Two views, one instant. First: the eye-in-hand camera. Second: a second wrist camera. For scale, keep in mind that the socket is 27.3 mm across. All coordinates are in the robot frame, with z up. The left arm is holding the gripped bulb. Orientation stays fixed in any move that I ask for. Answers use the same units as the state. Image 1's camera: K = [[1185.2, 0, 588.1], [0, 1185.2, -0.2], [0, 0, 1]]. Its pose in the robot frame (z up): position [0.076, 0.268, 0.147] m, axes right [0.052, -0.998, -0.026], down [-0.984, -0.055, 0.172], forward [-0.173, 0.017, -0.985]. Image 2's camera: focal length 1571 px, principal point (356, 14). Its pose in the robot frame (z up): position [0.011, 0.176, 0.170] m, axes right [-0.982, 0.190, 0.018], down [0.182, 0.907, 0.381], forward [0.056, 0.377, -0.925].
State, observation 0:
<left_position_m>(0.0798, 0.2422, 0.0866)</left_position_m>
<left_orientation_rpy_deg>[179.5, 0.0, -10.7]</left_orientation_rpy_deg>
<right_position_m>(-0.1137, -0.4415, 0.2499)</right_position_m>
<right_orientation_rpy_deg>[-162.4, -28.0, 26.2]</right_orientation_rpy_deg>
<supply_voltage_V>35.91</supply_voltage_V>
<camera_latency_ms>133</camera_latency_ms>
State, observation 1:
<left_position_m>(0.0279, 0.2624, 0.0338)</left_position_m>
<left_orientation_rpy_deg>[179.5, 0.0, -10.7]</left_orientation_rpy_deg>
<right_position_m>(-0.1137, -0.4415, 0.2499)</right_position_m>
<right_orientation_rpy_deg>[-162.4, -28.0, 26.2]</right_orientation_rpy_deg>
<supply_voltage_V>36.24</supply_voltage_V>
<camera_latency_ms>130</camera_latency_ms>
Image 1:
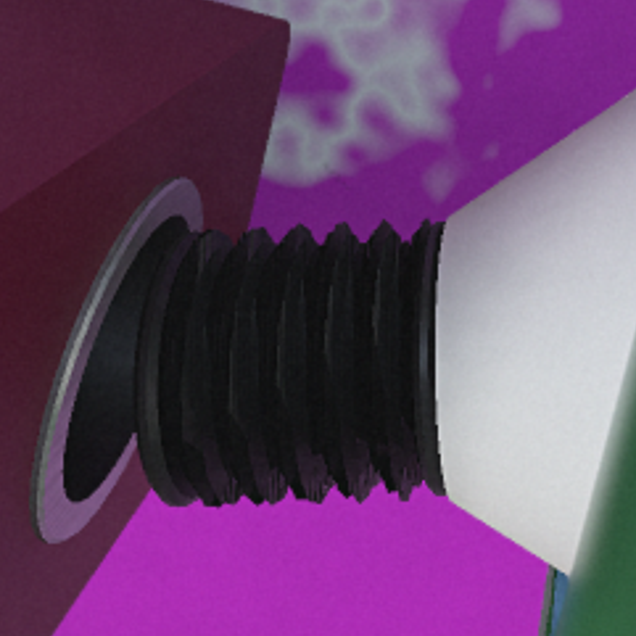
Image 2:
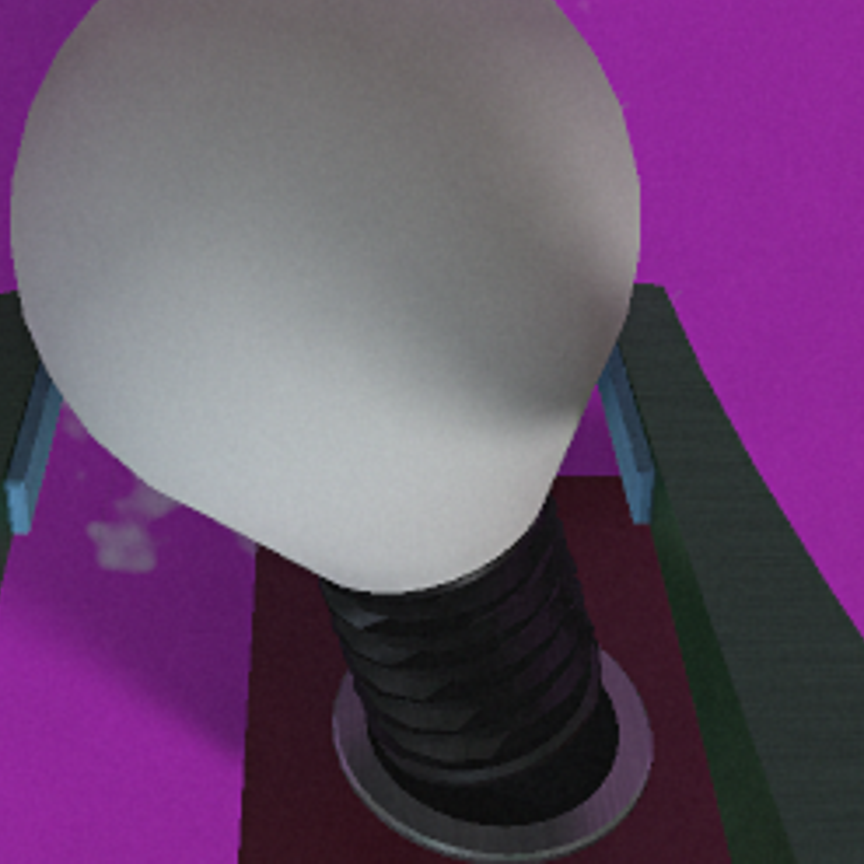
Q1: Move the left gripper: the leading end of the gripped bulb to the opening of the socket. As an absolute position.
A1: (0.0280, 0.2676, 0.0324)

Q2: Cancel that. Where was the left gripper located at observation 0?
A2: (0.0798, 0.2422, 0.0866)
